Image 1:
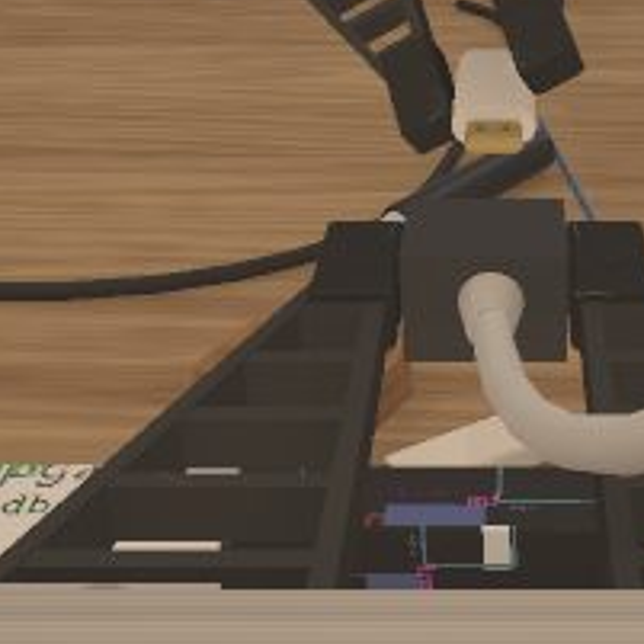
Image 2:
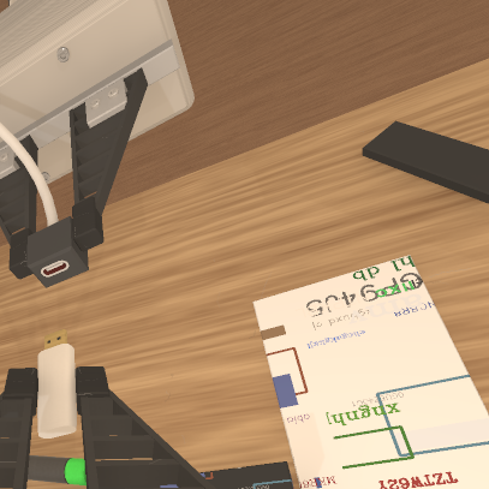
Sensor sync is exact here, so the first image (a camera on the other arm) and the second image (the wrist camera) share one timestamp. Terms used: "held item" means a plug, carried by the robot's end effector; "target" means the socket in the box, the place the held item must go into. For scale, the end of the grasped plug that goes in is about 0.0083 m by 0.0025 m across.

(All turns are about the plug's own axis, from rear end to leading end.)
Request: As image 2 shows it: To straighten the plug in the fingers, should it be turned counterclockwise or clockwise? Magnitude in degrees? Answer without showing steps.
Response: clockwise, 29 deg
